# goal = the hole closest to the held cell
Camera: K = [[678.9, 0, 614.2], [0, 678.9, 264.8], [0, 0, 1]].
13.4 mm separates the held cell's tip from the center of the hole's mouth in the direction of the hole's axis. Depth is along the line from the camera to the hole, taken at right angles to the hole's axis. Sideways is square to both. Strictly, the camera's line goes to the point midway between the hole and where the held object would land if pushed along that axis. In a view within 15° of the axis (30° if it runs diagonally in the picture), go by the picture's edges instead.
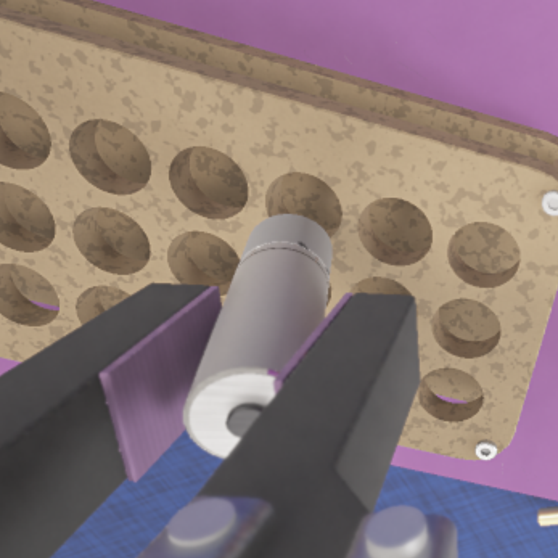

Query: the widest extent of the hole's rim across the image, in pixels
81
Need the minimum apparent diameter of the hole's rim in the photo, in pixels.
66
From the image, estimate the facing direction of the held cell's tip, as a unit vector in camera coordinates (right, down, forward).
[-0.30, -0.43, 0.85]
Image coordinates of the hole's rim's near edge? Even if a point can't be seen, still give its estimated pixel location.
[328, 185]
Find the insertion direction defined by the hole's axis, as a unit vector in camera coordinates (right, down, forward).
[-0.01, -0.43, 0.90]
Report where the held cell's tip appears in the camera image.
[290, 249]
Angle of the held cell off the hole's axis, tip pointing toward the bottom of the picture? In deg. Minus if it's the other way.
-12
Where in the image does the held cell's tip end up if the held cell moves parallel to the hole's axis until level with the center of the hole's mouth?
[318, 222]
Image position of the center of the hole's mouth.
[303, 208]
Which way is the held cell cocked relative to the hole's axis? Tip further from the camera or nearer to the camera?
Further
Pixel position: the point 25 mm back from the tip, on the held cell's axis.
[274, 316]
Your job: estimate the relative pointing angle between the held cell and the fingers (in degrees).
18
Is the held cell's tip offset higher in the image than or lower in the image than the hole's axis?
Lower
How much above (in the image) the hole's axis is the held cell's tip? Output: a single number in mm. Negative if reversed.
-3.8
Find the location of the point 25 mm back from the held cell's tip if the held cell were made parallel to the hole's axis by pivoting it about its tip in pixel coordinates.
[221, 315]
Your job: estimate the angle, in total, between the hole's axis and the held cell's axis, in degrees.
17
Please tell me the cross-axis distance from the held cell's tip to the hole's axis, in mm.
3.8
